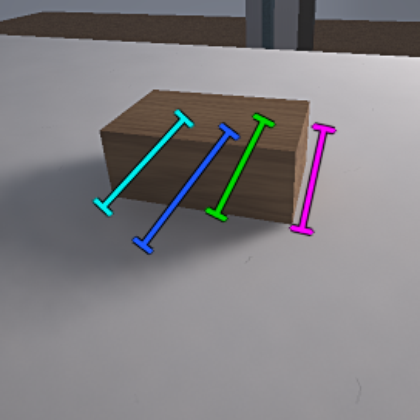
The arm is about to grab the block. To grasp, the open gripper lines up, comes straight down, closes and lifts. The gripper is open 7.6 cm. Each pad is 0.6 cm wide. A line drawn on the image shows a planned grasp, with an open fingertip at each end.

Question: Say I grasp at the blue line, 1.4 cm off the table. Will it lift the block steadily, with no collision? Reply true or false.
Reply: false
